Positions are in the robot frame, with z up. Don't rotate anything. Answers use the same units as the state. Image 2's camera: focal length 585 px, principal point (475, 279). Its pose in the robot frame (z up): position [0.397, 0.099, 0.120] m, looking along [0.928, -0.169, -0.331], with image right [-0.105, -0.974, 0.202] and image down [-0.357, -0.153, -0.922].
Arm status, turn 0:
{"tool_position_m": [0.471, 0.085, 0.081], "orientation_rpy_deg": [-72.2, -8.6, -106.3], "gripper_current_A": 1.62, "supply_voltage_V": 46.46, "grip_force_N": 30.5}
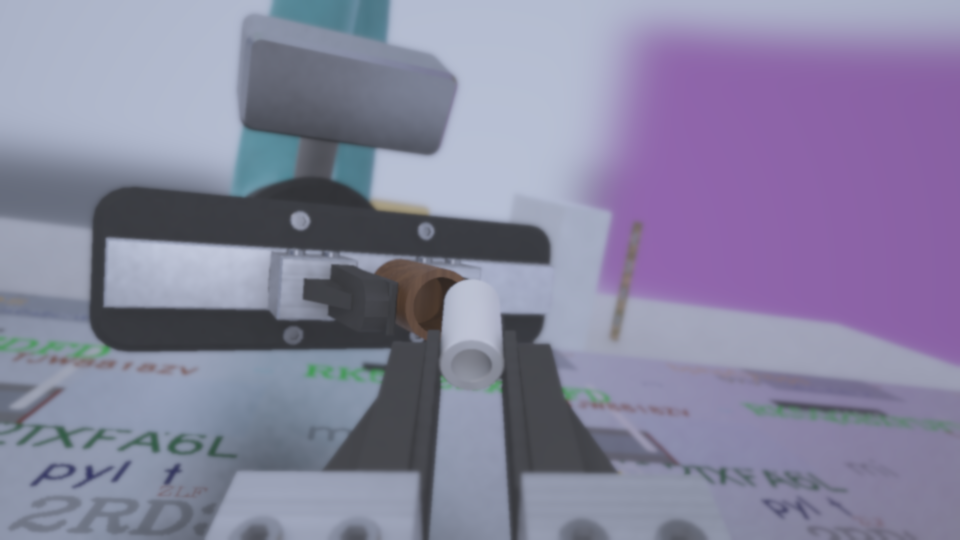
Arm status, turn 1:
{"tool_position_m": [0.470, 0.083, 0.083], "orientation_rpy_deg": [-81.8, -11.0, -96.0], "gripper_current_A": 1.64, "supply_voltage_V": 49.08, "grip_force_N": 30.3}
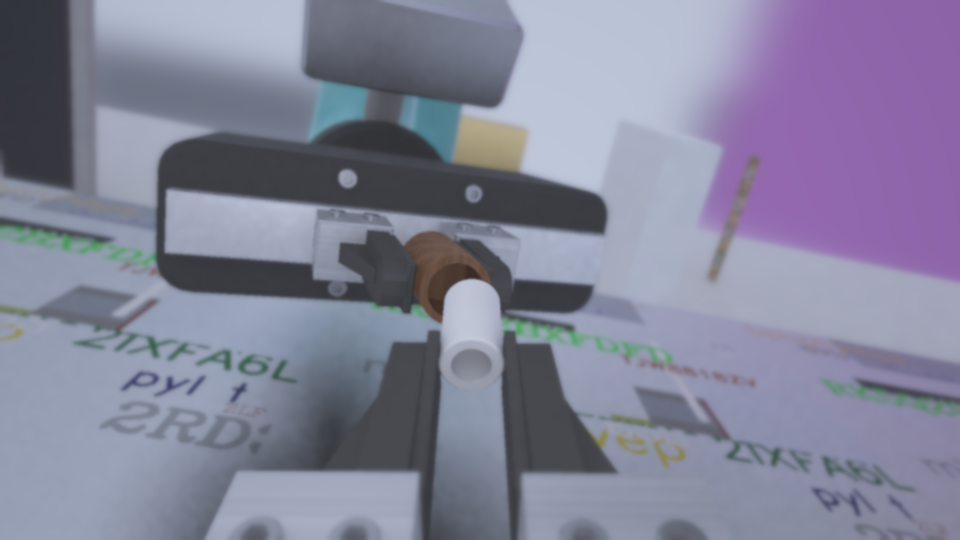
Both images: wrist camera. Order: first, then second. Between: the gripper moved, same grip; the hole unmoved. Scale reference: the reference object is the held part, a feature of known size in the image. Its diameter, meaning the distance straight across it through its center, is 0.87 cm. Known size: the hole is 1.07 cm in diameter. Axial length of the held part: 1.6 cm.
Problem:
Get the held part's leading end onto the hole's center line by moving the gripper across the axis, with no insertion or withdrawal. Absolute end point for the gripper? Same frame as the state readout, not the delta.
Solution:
[0.470, 0.081, 0.080]
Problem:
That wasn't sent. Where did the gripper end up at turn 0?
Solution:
[0.471, 0.085, 0.081]
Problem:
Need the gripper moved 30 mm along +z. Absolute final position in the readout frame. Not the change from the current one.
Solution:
[0.470, 0.083, 0.113]
